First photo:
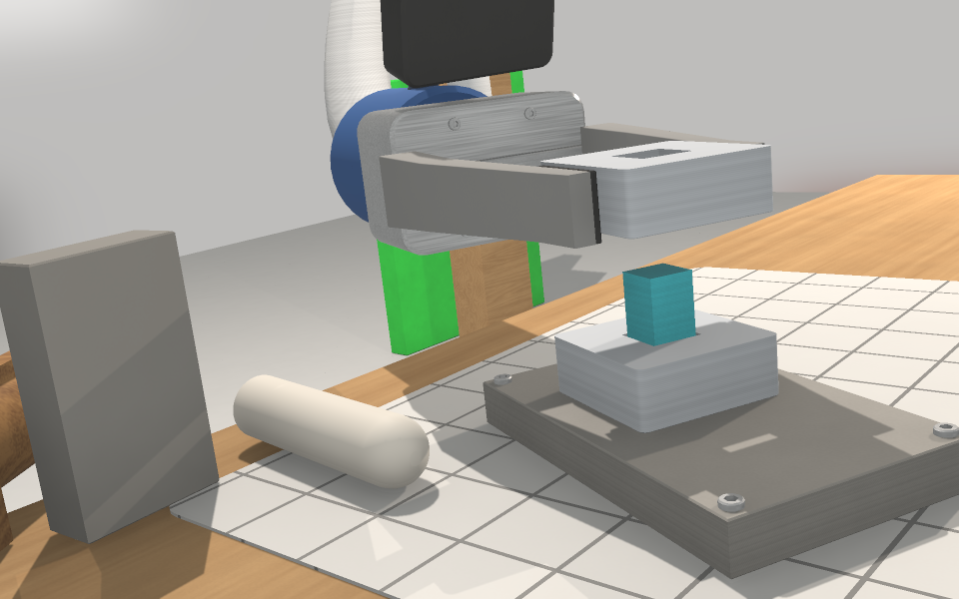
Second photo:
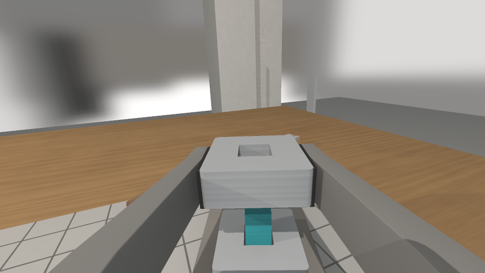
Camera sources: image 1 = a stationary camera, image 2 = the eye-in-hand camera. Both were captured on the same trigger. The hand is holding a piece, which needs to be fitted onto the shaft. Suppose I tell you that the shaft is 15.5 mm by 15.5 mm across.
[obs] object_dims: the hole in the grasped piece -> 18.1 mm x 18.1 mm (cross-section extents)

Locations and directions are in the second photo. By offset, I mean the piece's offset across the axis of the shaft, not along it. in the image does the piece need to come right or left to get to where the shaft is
right

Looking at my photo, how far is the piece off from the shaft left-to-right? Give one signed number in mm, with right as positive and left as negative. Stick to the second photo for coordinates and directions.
-1.0 mm

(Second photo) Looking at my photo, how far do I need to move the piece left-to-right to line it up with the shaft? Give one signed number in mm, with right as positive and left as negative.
+1.0 mm
